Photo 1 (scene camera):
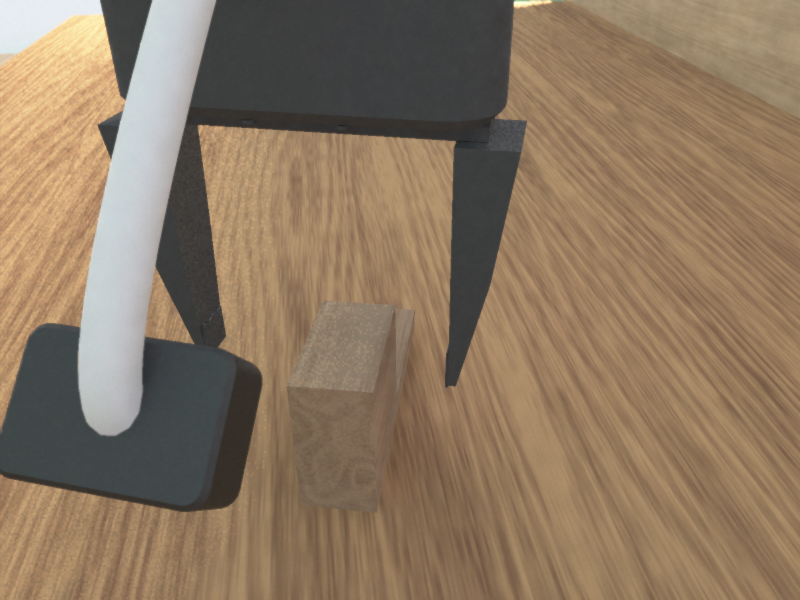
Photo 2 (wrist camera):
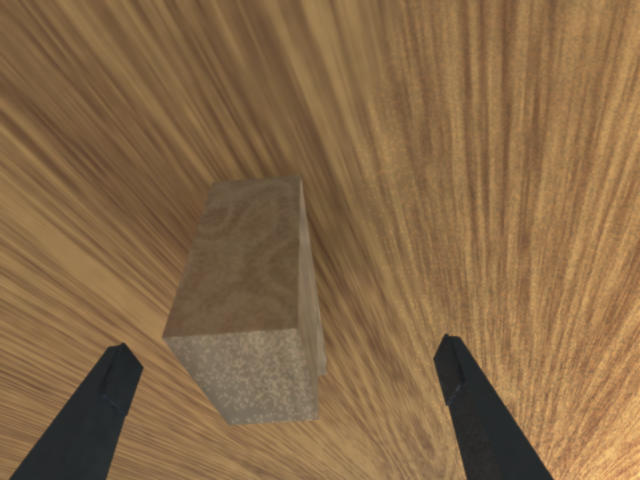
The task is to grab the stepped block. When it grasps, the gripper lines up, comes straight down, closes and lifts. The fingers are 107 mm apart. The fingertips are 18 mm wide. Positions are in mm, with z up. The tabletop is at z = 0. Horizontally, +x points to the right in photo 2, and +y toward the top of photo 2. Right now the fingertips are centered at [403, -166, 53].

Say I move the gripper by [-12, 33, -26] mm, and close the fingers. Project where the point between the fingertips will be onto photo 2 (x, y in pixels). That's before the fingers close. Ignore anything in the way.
[249, 231]

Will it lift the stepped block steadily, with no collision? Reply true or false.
true

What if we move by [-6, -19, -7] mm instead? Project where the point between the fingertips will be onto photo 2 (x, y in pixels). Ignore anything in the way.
[277, 357]

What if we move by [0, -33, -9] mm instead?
[293, 369]

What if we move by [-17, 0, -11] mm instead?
[243, 325]

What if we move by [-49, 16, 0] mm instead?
[131, 329]

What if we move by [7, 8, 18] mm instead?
[306, 393]

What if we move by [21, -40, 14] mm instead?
[344, 430]
